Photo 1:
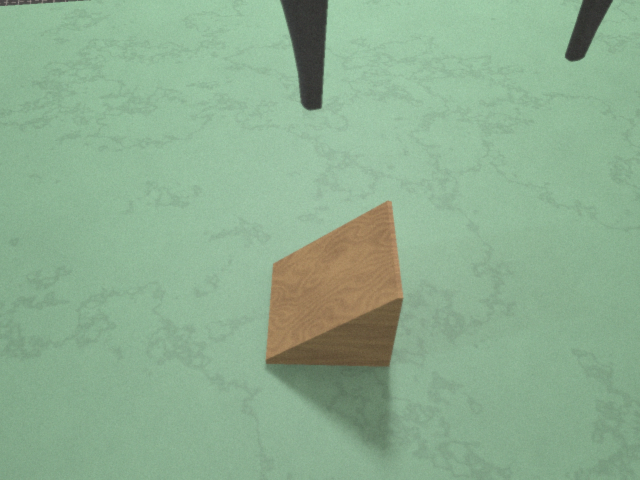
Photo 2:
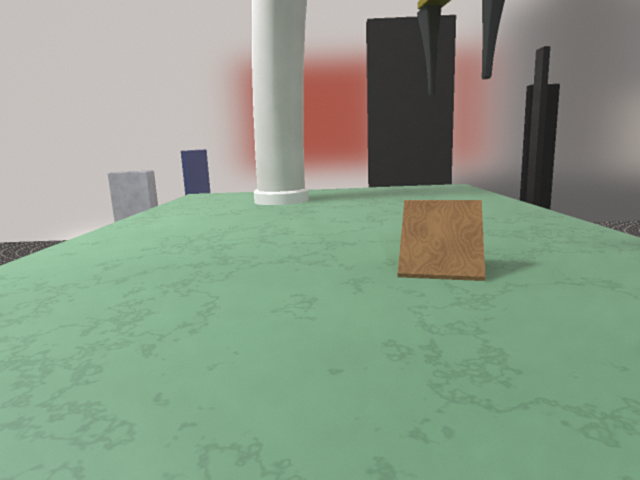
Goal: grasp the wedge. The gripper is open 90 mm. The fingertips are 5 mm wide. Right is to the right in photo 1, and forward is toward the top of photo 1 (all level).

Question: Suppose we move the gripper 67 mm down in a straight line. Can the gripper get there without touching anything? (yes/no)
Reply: yes
